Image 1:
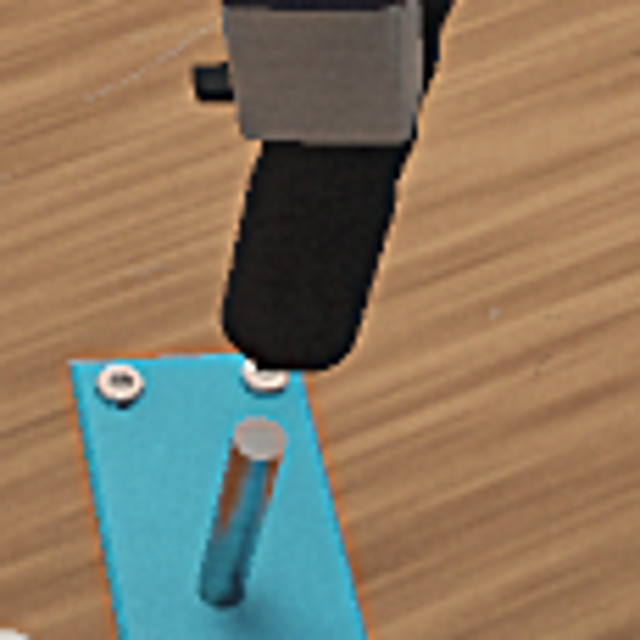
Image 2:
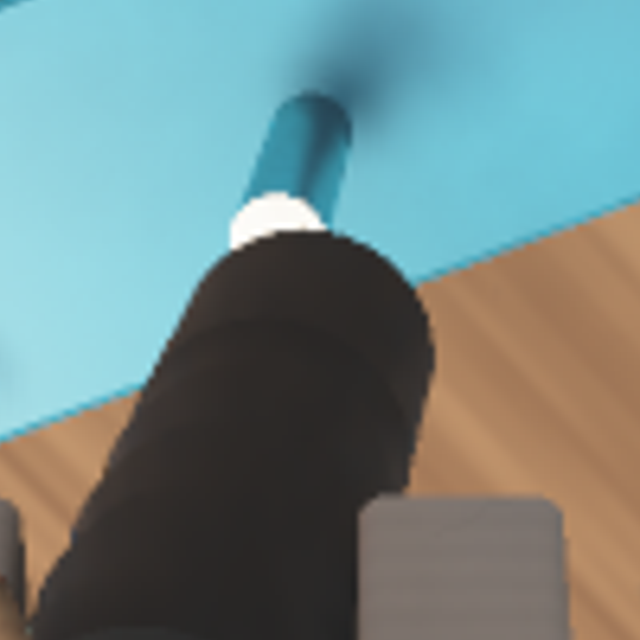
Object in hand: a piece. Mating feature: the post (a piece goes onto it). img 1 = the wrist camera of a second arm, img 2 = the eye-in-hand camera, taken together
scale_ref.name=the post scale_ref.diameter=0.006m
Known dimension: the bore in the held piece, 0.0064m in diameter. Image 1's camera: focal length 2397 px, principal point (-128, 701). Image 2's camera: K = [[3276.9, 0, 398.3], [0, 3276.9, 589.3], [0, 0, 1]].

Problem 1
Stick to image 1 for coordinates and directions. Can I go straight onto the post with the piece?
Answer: No. Swing the piece's tail end 2° toward the viewer, pivoting on its leading end. Move the piece 3.5 mm away from the viewer. Then guide it straight on.
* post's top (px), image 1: (259, 438)
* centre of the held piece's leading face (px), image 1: (288, 323)
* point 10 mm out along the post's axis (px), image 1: (274, 381)
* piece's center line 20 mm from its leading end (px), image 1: (325, 180)
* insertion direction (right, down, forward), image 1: [-0.03, 0.53, 0.85]
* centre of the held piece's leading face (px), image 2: (307, 351)
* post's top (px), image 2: (277, 242)
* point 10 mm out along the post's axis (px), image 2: (264, 285)
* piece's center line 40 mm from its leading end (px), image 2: (210, 614)
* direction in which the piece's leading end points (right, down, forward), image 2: [0.08, -0.36, 0.93]
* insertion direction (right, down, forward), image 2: [0.05, -0.36, 0.93]
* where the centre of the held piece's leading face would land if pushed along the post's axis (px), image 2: (333, 244)
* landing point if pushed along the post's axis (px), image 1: (252, 462)
